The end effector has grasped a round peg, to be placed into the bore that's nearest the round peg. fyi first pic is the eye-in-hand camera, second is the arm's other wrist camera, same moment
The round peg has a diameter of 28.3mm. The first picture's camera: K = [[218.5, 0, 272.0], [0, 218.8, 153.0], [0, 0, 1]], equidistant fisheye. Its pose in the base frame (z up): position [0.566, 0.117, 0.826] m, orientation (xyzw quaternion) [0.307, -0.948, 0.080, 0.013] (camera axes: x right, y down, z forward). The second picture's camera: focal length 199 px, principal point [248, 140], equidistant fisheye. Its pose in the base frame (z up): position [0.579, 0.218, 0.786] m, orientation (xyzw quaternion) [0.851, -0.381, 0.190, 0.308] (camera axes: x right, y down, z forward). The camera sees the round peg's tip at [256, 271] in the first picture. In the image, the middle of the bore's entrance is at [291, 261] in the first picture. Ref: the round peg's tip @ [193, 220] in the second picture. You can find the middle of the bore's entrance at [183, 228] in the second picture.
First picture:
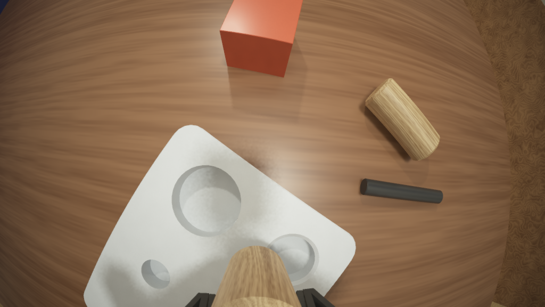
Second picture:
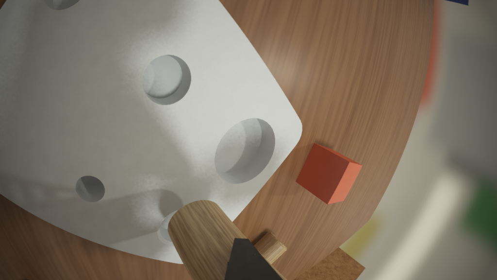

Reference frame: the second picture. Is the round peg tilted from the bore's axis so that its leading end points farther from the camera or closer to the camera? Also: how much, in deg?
0.7° closer
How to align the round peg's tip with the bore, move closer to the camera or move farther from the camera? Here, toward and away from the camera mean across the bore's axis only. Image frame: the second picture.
Farther
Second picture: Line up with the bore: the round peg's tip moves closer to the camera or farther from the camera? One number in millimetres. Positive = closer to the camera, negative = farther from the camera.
-18
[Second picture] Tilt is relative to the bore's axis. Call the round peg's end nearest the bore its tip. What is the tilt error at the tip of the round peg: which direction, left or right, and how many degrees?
Left, 2.1°
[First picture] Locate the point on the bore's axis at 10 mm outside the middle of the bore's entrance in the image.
[294, 267]
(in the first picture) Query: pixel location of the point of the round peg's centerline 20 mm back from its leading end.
[256, 287]
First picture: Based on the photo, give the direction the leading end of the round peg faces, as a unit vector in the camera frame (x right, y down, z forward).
[-0.07, 0.18, 0.98]
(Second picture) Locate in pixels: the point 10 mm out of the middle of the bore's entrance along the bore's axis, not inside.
[190, 241]
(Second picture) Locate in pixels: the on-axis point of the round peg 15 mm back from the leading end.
[208, 242]
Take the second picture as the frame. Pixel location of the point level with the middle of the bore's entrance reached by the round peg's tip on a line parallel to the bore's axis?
[184, 203]
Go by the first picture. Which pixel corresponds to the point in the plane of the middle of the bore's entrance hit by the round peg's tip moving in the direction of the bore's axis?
[256, 262]
